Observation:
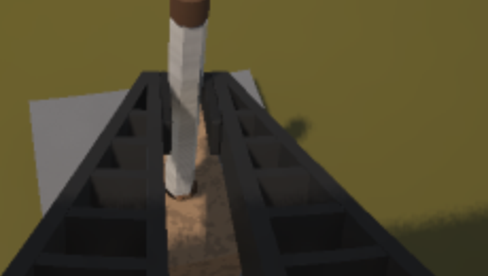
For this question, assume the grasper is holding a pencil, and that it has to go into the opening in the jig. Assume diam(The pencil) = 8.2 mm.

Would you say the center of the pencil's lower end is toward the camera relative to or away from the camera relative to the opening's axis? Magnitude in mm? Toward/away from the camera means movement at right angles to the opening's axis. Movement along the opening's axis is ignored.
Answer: Toward, 6 mm
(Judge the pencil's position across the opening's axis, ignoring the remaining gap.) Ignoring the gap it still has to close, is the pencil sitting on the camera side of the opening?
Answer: Yes
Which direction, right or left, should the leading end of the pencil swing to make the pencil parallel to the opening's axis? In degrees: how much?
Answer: Left, 1.4°
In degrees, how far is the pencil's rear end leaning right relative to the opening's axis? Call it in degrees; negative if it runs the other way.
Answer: -1.4
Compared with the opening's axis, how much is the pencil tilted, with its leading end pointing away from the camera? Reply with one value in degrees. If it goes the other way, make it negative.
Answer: 0.2
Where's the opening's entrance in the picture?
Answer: [181, 185]
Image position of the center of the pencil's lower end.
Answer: [178, 199]
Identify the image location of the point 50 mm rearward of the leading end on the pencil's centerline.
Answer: [184, 109]
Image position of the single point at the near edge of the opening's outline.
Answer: [179, 199]
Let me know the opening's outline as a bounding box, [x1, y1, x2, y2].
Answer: [164, 172, 197, 199]
